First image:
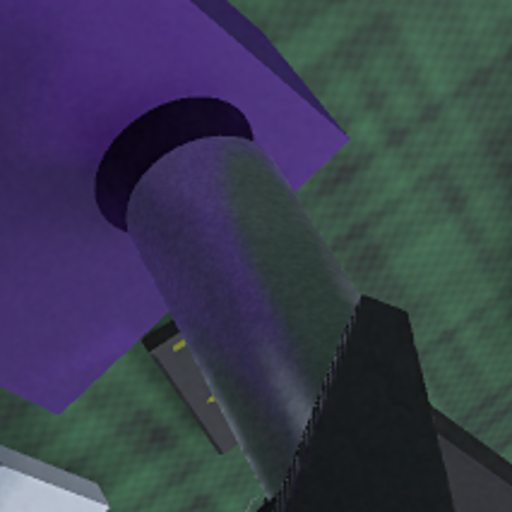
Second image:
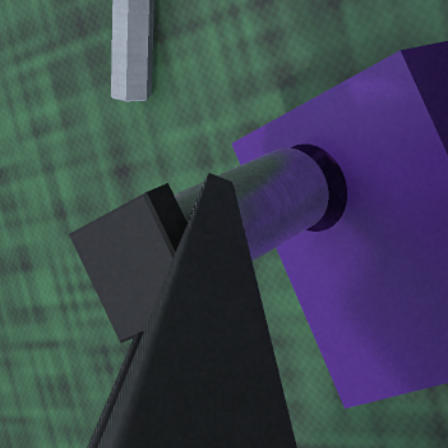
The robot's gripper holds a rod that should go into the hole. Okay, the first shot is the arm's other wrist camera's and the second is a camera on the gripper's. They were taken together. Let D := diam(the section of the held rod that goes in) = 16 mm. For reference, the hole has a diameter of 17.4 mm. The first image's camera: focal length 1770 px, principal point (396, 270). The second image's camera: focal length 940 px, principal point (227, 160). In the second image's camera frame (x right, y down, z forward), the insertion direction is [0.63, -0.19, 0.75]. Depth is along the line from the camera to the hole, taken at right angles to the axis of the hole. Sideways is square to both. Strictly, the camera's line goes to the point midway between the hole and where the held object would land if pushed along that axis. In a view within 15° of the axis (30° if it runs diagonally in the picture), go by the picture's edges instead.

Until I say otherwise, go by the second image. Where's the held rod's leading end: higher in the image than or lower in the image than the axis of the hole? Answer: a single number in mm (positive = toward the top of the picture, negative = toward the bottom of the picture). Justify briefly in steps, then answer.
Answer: Leading end at (296, 186), hole at (309, 188)
Gap along the axis ≈ 3.1 mm
Pushed straight in, it lands at (305, 182)
Its miss has a component of 6.0 px toward the top of the picture
Scale that way ≈ 5.17 px/mm
Offset = 6.0 / 5.17 = 1.2 mm
=> 1.2
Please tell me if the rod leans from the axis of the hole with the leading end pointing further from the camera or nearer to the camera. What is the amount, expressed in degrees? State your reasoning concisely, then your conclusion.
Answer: If it were straight, the rod would be seen about 37° from end-on
It's seen about 35° from end-on
Its rear end leans 37 - 35 = 2° nearer to the camera, so its leading end points further from the camera
=> Further, 2°
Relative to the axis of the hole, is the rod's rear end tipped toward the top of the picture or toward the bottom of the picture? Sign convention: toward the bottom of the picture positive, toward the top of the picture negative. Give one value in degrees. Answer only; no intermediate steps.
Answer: 4
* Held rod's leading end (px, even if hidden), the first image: (197, 189)
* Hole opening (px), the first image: (175, 167)
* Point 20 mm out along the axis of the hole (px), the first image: (265, 295)
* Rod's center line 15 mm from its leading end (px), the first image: (252, 285)
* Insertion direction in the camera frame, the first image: [-0.49, -0.63, 0.60]
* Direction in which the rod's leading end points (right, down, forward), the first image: [-0.42, -0.63, 0.65]
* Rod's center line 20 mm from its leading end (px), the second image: (238, 216)
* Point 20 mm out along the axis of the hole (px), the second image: (245, 211)
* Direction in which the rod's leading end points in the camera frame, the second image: [0.57, -0.24, 0.79]
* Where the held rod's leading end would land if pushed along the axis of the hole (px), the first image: (184, 171)
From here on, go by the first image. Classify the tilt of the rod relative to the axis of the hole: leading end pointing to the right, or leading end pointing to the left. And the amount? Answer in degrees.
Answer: Right, 4°
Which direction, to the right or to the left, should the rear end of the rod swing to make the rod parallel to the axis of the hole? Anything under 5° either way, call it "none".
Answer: none
